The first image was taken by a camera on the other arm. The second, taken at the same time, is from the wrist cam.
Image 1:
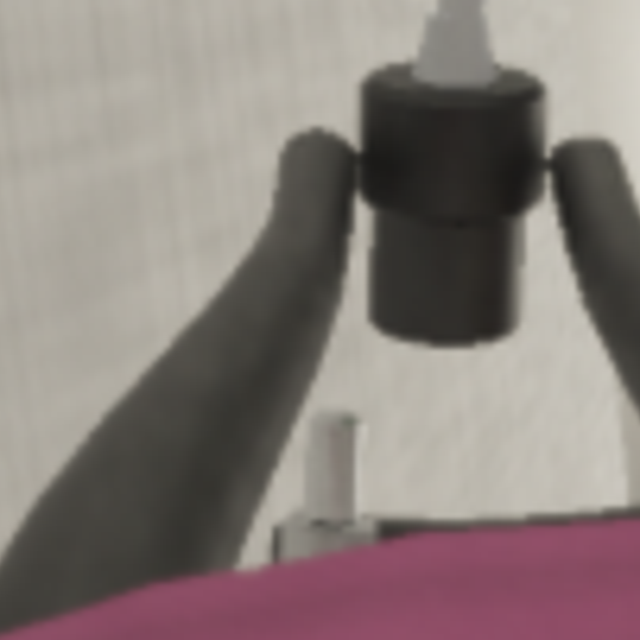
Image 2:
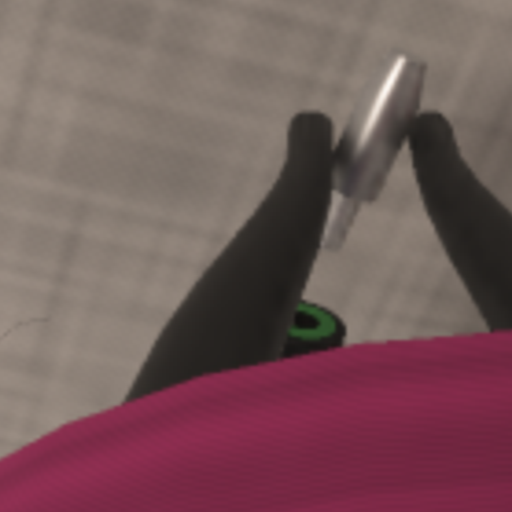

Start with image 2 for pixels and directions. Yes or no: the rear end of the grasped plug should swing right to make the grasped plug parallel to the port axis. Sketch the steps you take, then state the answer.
Tip at (323, 245)
30 mm back along its center line: (398, 80)
If it were straight, that would be at (362, 70)
The difference has a component of 37.4 px right
At about 6.55 px/mm, that's 37.4 / 6.55 = 5.7 mm
Its rear end leans asin(5.7 / 30) = 11° that way, so its tip points left
Answer: no
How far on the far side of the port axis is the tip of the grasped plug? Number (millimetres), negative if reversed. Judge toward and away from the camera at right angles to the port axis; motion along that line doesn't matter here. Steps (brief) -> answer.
Image 2: tip at (323, 245), port at (300, 320)
Image 1: tip at (336, 412), port at (443, 324)
Let g be the gap along the axis, d the offset away from image 2's camera, and s the offset to the right in image 2
s ≈ 1.0 mm
In image 2 it looks 12.6 mm out along the axis: 0.88 g + 0.47 d = 12.6
In image 1 it looks -9.9 mm across the axis (right is positive): -1.0 d + 0.07 s = -9.9
Solving: g = 9.0 mm, d = 10.0 mm
Answer: 10.0
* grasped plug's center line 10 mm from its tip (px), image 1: (330, 513)
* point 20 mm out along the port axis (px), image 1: (434, 514)
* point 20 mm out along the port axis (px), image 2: (325, 205)
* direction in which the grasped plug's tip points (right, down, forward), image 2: [-0.38, 0.91, 0.17]
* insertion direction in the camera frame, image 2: [-0.20, 0.96, 0.19]
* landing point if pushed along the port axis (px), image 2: (313, 294)
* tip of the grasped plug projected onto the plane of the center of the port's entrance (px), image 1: (338, 325)
